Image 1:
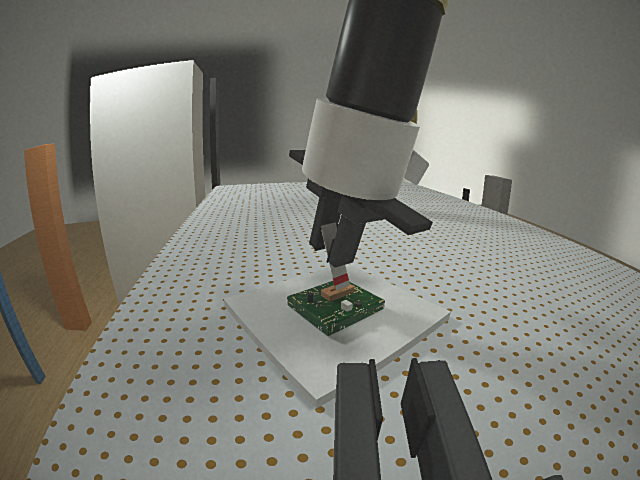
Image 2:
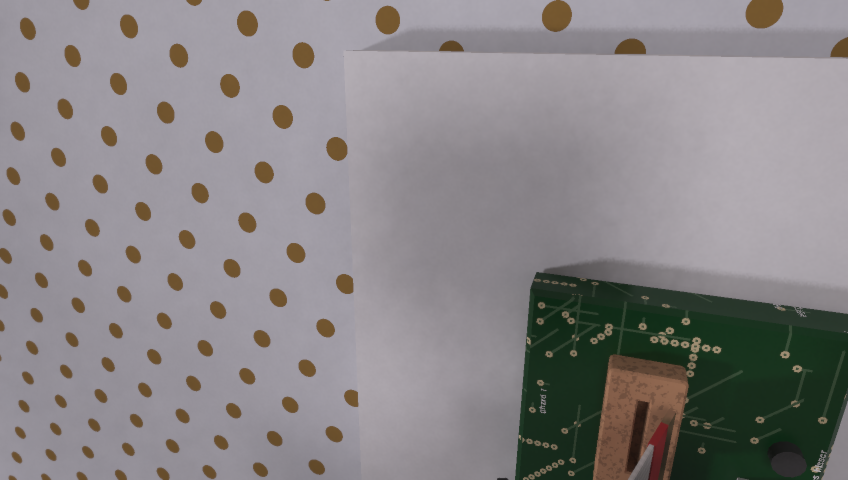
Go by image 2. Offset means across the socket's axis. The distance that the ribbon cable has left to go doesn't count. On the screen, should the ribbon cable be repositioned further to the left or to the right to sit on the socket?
It should be repositioned further to the left.

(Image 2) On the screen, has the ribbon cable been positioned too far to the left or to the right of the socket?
It has been positioned too far to the right.

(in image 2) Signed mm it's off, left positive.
-4.4 mm

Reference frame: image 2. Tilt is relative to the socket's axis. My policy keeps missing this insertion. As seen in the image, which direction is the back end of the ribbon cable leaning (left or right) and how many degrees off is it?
Left, 20 degrees

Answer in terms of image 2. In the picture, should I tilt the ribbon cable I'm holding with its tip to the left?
Yes

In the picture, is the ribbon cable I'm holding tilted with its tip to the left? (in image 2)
No
